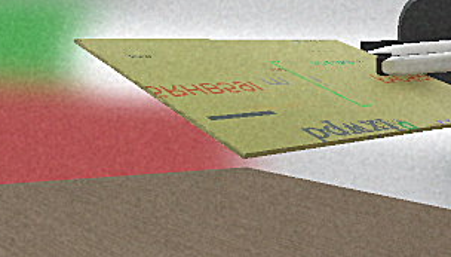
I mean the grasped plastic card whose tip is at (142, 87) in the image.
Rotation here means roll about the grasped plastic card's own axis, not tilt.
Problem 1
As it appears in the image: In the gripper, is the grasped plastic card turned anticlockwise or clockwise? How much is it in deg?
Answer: 19 degrees clockwise
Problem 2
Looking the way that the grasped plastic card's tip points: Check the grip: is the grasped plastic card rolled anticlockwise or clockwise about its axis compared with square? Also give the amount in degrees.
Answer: 19 degrees anticlockwise
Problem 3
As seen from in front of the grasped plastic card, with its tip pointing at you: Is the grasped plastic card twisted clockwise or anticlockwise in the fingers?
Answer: Clockwise
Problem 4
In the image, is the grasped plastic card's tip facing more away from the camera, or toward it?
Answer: Toward
